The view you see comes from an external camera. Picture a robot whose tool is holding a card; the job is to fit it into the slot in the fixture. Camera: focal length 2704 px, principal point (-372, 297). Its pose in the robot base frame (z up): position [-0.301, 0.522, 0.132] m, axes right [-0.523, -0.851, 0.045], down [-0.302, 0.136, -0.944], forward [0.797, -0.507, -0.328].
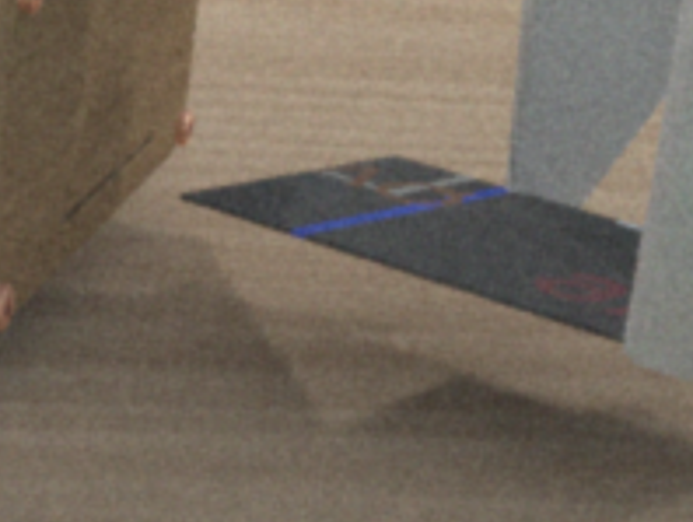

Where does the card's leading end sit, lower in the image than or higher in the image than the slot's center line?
higher
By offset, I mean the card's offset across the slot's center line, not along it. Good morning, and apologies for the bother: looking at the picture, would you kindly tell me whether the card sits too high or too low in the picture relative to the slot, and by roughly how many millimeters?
Too high, by 4.7 mm
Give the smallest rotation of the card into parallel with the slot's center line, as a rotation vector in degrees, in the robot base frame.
[0, 1, 25]
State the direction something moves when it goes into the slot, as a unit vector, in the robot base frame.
[0.83, 0.56, 0.00]
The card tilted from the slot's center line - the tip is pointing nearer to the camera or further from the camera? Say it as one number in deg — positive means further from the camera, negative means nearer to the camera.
24
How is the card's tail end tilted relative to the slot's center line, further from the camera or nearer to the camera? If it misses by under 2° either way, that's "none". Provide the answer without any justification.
nearer
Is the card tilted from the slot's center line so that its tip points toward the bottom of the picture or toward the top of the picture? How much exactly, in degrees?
up, 7°
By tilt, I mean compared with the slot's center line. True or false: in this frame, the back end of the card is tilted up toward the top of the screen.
False
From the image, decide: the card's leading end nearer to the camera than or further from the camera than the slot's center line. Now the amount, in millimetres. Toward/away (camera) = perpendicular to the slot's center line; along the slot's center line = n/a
Hard to tell from this view: probably between 10.0 mm nearer and 1.0 mm further. A closer look or another angle would help.
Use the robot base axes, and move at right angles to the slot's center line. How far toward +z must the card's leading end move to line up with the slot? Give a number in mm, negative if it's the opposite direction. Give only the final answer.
-6.0
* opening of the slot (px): (110, 178)
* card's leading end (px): (290, 175)
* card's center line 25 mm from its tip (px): (437, 220)
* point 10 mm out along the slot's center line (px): (174, 189)
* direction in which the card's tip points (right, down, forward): [-0.66, -0.29, 0.70]
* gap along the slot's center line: 27.8 mm
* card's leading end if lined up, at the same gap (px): (291, 207)
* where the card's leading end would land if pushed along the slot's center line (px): (107, 147)
